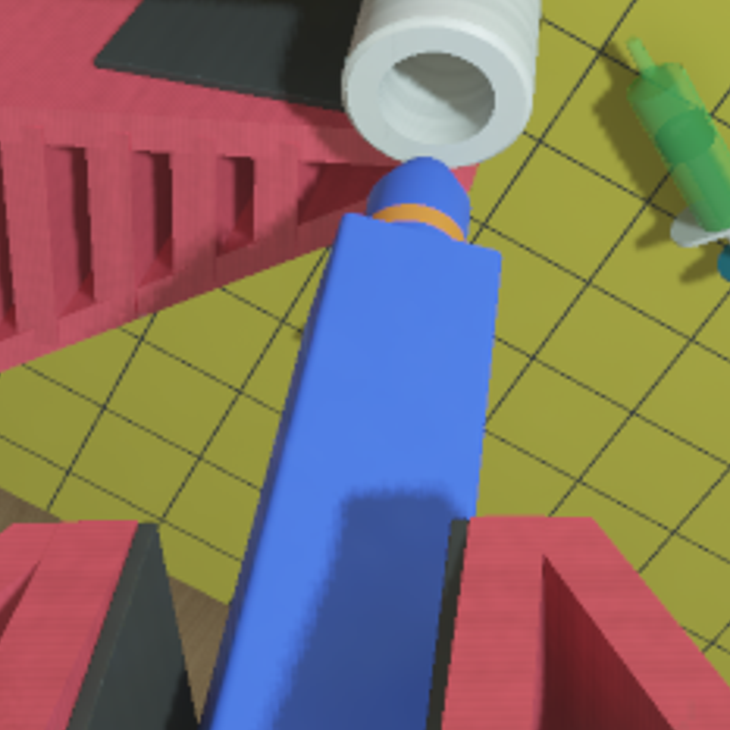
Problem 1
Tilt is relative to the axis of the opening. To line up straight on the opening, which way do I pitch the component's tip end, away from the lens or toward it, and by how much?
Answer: Toward the lens, 2°
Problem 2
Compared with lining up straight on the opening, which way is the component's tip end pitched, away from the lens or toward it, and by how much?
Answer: Away from the lens, 2°
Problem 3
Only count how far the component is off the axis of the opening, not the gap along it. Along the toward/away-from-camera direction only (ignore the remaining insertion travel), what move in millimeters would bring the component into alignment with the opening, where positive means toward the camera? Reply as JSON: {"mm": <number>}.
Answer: {"mm": 5.8}
